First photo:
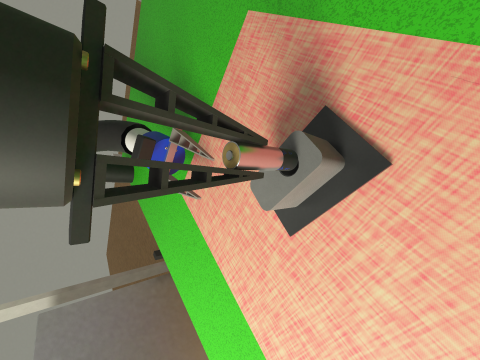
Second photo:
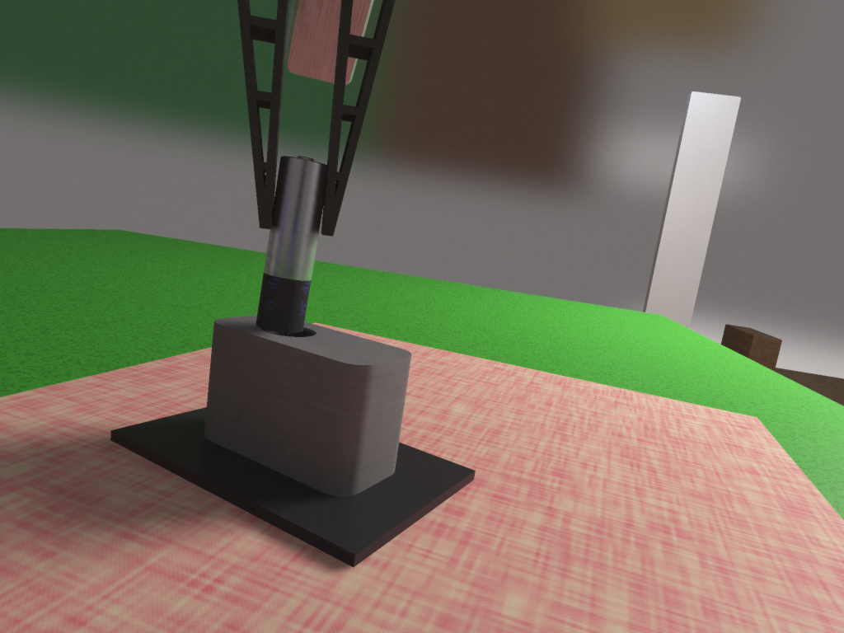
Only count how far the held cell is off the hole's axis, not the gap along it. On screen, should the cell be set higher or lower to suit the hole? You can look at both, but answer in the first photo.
lower

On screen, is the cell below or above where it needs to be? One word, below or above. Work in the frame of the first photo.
above

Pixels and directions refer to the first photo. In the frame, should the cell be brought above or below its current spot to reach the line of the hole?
Below

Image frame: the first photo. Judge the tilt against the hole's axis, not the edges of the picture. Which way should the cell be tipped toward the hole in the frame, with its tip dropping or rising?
dropping

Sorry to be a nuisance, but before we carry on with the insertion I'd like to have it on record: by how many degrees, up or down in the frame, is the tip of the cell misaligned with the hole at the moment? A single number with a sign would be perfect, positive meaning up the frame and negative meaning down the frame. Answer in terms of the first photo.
+3°

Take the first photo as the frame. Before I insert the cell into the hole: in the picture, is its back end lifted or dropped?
Dropped
